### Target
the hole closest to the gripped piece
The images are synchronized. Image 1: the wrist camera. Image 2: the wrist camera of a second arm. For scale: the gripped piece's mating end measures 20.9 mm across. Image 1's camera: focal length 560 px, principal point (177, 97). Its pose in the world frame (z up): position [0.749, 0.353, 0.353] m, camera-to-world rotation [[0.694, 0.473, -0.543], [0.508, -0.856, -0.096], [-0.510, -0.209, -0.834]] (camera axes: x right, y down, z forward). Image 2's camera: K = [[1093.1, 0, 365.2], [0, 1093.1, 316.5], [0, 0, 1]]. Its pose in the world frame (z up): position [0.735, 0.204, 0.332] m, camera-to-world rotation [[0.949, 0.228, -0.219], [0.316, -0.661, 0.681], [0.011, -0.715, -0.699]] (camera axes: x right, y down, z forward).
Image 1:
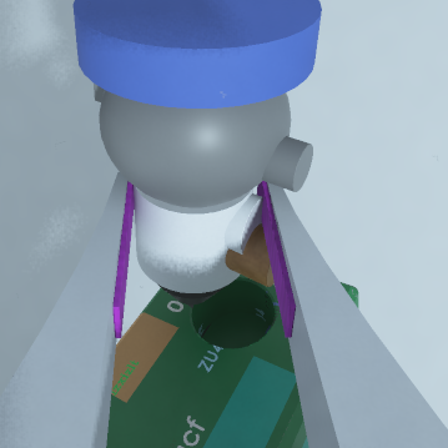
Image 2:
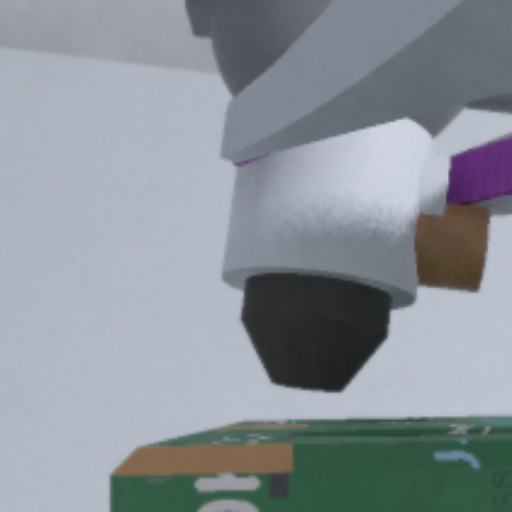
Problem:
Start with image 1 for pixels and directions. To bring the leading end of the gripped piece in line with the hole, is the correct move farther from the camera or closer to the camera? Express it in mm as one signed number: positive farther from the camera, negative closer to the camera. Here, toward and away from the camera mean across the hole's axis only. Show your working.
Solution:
Image 1: tip at (191, 289), hole at (232, 310)
Image 2: tip at (307, 386), hole at (382, 420)
Let g be the gap along the axis, d the offset away from image 1's camera, and s the offset to the right in image 1
s ≈ -9.4 mm
In image 1 it looks 6.6 mm out along the axis: 0.64 g + 0.76 d + 0.04 s = 6.6
In image 2 it looks 4.9 mm out along the axis: 1.0 g + 0.02 d + 0.01 s = 4.9
Solving: g = 4.9 mm, d = 5.1 mm
Answer: -5.1
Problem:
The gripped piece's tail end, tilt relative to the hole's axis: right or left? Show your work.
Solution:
Tip at (191, 289)
50 mm back along its center line: (194, 125)
If it were straight, that would be at (157, 128)
The difference has a component of 37.3 px right
At about 4.58 px/mm, that's 37.3 / 4.58 = 8.1 mm
Its tail end leans asin(8.1 / 50) = 9° that way, so its tip points left
Answer: Right
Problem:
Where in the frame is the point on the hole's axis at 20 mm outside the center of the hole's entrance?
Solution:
(222, 253)
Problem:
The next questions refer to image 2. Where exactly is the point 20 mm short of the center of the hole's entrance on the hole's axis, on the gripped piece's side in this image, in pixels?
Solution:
(379, 279)
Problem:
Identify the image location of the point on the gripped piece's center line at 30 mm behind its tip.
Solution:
(332, 180)
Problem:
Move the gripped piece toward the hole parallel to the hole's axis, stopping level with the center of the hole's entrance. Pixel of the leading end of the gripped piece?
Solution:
(307, 422)
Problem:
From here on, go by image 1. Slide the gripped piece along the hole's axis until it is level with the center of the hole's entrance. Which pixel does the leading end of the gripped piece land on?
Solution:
(194, 302)
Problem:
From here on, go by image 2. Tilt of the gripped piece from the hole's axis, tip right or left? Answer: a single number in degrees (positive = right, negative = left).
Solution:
-8
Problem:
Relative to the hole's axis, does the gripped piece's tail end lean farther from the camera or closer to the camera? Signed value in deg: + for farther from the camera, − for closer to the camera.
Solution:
+5
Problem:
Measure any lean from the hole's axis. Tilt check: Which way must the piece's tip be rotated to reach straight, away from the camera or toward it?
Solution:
The tip must be rotated 5° away from the camera.
